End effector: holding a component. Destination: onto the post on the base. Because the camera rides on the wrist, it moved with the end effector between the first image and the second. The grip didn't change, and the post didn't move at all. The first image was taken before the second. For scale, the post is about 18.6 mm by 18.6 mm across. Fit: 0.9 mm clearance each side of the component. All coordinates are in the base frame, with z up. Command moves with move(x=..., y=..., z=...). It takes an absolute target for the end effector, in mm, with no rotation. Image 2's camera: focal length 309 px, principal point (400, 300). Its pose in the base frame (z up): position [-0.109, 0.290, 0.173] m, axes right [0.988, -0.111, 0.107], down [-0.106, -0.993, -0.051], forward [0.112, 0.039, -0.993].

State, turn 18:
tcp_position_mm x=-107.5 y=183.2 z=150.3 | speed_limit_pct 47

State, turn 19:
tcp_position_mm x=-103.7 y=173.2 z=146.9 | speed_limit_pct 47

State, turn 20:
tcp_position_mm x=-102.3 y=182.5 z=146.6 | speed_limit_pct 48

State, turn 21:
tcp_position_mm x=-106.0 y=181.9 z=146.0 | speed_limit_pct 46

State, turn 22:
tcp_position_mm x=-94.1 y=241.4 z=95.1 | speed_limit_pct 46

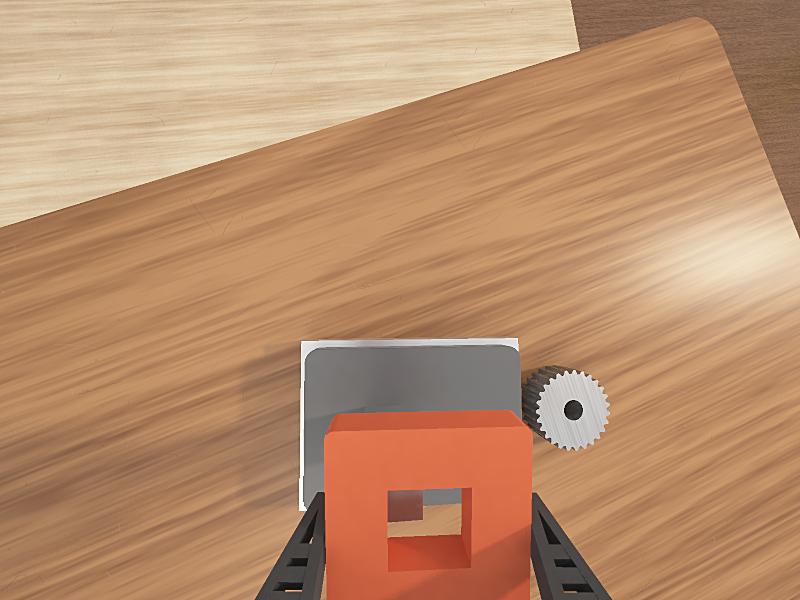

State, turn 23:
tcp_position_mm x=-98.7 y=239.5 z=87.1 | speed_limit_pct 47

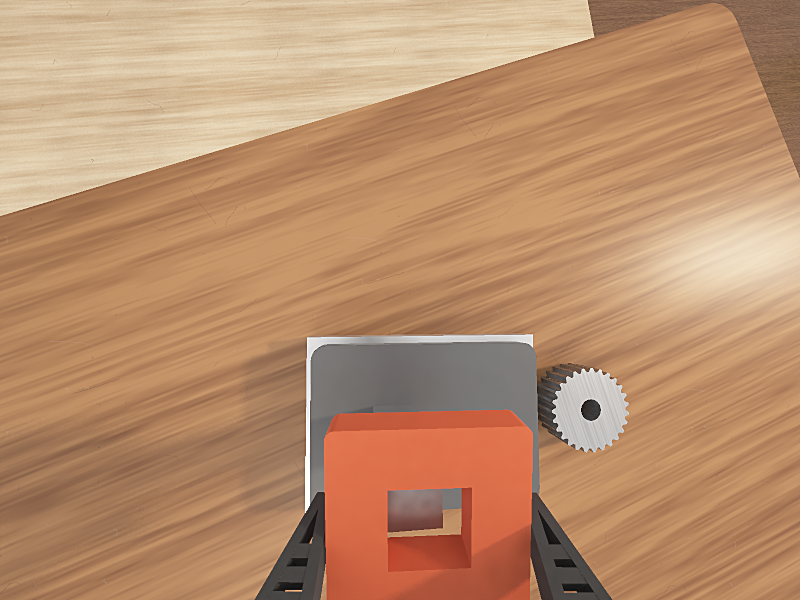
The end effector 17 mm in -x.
move(x=-115.7, y=239.5, z=87.1)
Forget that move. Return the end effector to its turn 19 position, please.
move(x=-103.7, y=173.2, z=146.9)
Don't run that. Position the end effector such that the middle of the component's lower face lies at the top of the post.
move(x=-102.1, y=238.5, z=82.9)
